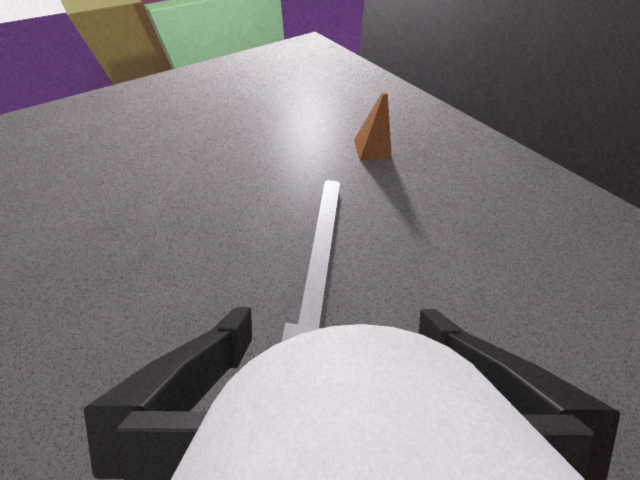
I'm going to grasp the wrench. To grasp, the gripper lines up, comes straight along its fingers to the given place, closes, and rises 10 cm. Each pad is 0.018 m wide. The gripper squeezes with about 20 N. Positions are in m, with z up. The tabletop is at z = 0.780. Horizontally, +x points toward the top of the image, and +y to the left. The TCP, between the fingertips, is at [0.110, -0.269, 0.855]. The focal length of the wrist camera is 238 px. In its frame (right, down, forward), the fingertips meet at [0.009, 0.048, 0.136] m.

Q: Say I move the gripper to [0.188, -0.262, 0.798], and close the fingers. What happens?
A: The fingers miss it, and close on air.

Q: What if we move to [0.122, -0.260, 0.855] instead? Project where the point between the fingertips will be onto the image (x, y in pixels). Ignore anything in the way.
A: [319, 304]

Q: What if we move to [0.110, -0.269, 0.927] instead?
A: [350, 272]
